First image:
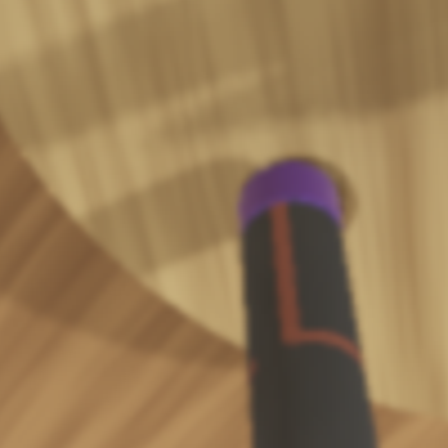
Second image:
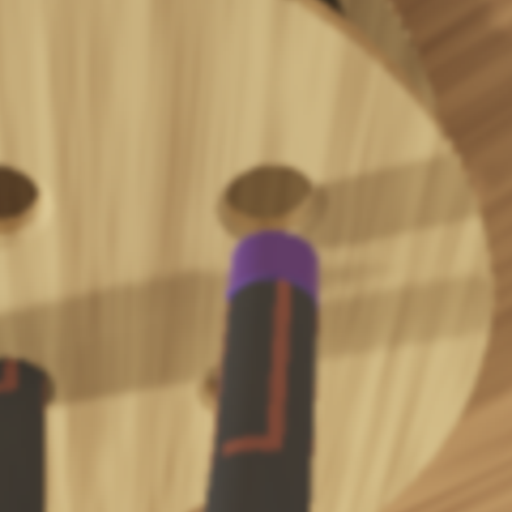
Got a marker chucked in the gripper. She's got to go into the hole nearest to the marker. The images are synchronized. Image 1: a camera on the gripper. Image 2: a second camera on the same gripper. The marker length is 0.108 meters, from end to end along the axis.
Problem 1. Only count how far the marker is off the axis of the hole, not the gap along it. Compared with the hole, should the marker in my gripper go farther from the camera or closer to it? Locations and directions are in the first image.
It should go farther from the camera.

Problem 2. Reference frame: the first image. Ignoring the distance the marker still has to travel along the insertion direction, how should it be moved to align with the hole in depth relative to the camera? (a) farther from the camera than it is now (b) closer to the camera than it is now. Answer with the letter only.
a

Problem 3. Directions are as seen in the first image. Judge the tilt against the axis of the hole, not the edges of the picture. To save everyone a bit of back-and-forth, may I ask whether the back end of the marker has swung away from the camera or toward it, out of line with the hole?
Toward

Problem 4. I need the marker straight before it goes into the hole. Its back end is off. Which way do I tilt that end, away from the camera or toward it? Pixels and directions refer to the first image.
Away from the camera.

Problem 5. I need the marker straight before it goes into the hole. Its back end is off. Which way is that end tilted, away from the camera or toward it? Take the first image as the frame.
Toward the camera.

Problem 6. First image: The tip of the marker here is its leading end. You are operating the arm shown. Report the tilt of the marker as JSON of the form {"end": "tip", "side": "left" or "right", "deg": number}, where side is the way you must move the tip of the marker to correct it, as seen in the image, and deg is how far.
{"end": "tip", "side": "right", "deg": 9.4}

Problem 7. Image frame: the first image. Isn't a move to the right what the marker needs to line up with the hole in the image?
Yes

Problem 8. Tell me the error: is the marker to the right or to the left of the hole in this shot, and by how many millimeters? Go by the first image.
To the left, 1 millimeter

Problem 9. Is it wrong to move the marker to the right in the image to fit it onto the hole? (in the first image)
No
